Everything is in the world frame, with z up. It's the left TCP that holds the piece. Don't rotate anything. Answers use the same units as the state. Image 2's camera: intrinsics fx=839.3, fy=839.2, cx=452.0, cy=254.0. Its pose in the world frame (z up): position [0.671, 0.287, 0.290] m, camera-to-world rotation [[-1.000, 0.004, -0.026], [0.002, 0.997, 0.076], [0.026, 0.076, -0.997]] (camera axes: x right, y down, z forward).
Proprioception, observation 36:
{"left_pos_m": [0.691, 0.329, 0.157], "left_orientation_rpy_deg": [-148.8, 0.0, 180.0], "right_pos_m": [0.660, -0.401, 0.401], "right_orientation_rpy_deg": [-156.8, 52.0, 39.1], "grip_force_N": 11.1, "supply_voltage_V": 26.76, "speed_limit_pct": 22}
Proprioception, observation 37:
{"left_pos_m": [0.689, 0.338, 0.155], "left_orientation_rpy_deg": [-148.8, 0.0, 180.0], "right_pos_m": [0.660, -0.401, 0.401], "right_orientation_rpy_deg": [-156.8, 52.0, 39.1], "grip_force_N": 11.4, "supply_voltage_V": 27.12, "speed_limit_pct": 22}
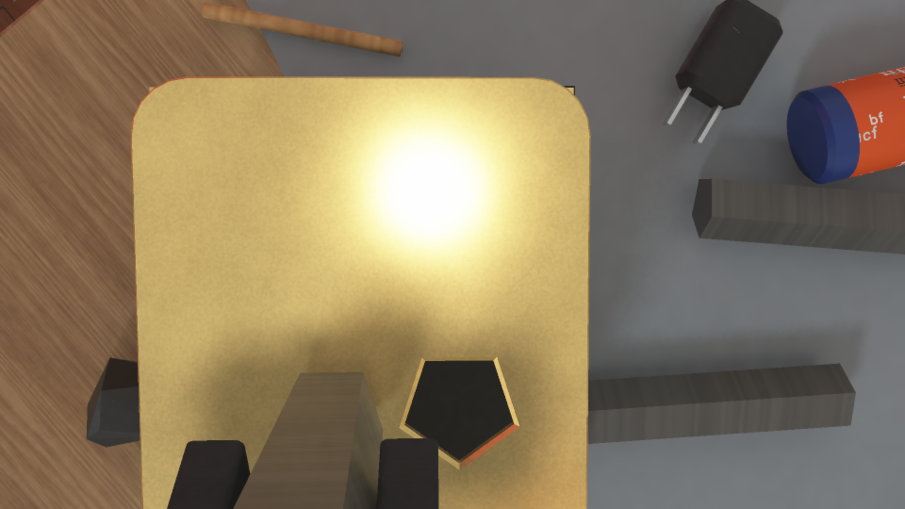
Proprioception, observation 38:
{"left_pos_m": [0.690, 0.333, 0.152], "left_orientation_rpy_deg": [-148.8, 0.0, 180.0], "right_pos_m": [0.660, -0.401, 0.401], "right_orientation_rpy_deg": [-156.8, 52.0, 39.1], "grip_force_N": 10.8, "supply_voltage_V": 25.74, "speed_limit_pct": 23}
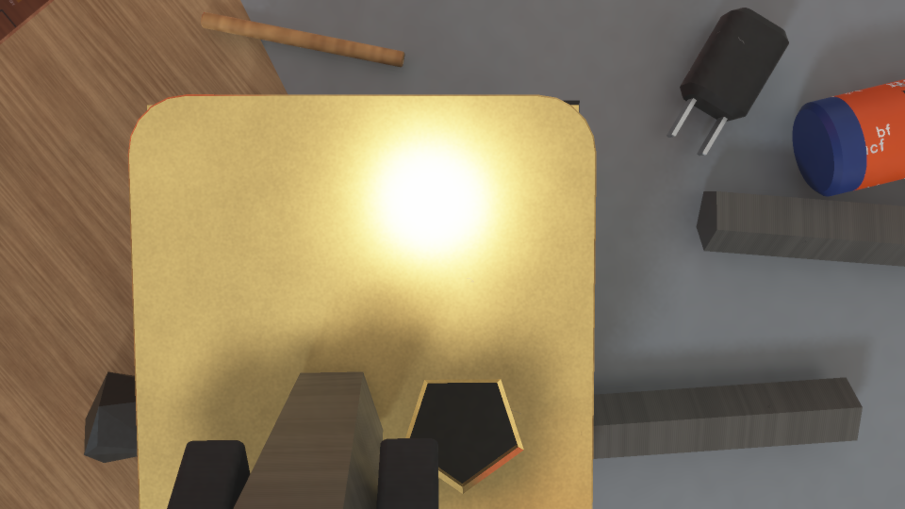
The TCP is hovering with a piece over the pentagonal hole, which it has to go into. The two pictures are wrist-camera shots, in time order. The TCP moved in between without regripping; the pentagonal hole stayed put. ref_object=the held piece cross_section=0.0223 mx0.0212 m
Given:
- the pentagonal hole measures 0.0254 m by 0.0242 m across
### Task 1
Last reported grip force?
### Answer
10.8 N
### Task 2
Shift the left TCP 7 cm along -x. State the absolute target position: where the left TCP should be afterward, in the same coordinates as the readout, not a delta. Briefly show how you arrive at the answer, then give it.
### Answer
Now at [0.690, 0.333, 0.152]
Move by [-0.070, 0.000, 0.000]
x: 0.690 - 0.070 = 0.620
y: 0.333 + 0.000 = 0.333
z: 0.152 + 0.000 = 0.152
Final answer: [0.620, 0.333, 0.152]
